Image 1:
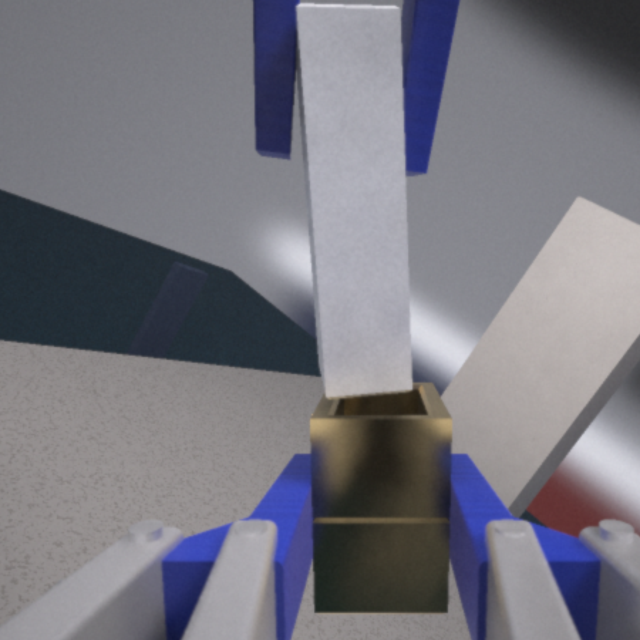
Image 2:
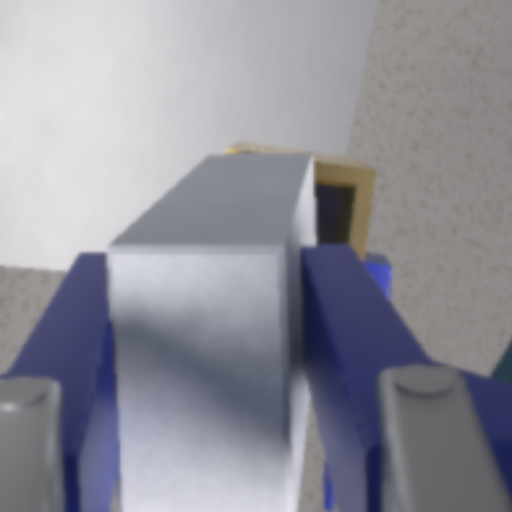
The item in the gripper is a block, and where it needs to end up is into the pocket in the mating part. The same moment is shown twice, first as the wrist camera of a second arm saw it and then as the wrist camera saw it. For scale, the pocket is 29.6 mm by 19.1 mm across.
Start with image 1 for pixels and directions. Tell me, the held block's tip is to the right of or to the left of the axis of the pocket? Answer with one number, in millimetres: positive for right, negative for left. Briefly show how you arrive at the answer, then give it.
Tip at [361, 378], pocket at [381, 397]
Gap along the axis ≈ 3.5 mm
Pushed straight in, it lands at [361, 393]
Its miss has a component of 20.0 px left
Scale that way ≈ 4.34 px/mm
Offset = 20.0 / 4.34 = 4.6 mm
So: -4.6
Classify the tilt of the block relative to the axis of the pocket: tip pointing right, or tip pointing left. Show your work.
Tip at [361, 378]
50 mm back along its center line: [347, 149]
If it were straight, that would be at [359, 154]
The difference has a component of 11.1 px left
At about 4.66 px/mm, that's 11.1 / 4.66 = 2.4 mm
Its rear end leans asin(2.4 / 50) = 3° that way, so its tip points right
So: Right
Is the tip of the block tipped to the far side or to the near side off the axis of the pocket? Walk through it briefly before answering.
If it were straight, the block would be seen about 80° from end-on
It's seen about 74° from end-on
Its rear end leans 80 - 74 = 6° to the near side, so its tip points to the far side
So: Far side
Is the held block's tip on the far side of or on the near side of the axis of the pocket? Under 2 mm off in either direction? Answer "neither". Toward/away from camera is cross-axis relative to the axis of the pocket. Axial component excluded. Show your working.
Tip at [361, 378], pocket at [381, 397]
Gap along the axis ≈ 3.5 mm
Pushed straight in, it lands at [361, 393]
Its miss has a component of 4.6 px to the far side
Scale that way ≈ 0.91 px/mm
Offset = 4.6 / 0.91 = 5.1 mm
So: Far side
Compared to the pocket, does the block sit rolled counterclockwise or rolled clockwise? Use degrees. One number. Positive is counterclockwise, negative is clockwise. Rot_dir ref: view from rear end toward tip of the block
+10
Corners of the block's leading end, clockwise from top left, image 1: [322, 368], [385, 362], [408, 391], [329, 399]
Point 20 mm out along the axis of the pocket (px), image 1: [381, 308]
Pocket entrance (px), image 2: [286, 262]
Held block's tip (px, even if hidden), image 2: [263, 233]
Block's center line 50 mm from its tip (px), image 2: [226, 322]
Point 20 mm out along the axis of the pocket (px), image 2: [285, 283]
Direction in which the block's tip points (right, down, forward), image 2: [0.16, -0.03, 0.99]
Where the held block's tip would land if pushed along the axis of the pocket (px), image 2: [264, 231]
